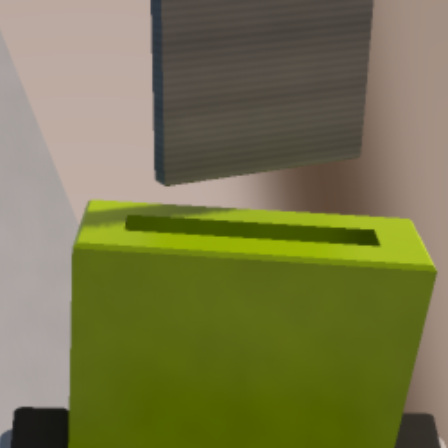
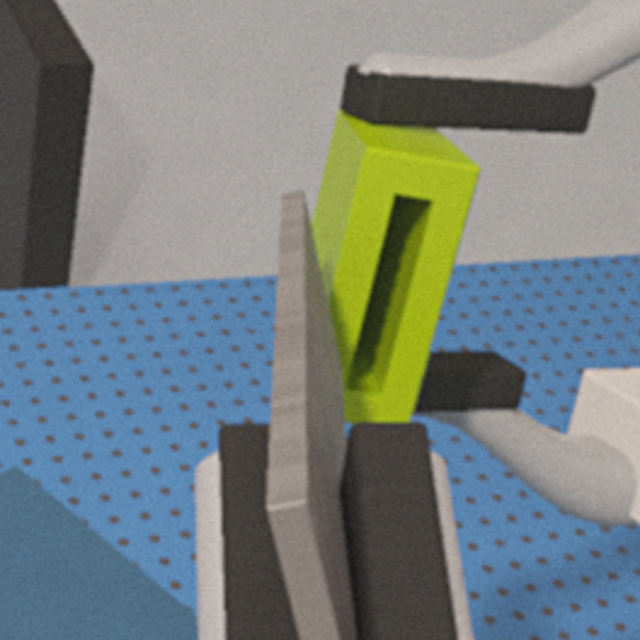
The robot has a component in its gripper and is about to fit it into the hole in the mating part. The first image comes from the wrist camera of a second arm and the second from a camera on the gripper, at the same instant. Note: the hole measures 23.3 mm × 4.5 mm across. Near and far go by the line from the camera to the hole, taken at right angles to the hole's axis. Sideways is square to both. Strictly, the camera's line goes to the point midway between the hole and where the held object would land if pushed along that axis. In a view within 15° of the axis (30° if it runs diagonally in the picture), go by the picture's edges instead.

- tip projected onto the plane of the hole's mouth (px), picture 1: (255, 199)
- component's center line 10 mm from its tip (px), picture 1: (262, 60)
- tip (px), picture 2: (312, 282)
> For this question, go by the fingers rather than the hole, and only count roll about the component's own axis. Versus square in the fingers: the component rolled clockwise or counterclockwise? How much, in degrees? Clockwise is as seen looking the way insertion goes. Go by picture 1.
14.0° counterclockwise
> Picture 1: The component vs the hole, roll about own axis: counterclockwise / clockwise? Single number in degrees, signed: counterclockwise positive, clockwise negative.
24.8
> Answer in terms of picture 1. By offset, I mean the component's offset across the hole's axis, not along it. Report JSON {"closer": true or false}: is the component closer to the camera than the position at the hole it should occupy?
{"closer": false}
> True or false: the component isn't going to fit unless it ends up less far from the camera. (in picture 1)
True
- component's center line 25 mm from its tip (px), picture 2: (314, 367)
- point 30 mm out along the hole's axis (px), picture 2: (429, 379)
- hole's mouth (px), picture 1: (250, 230)
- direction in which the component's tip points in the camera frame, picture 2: [0.12, -0.50, 0.86]
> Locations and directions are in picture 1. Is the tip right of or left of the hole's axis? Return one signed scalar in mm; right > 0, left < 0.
0.1
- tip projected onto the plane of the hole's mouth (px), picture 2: (310, 276)
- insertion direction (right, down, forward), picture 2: [0.05, -0.43, 0.90]
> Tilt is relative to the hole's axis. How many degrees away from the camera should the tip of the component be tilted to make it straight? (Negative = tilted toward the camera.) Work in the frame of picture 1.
2.5°
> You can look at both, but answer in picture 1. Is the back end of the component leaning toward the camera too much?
No
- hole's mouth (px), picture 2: (387, 297)
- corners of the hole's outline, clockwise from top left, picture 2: (394, 193), (433, 200), (381, 395), (344, 389)
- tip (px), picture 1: (259, 169)
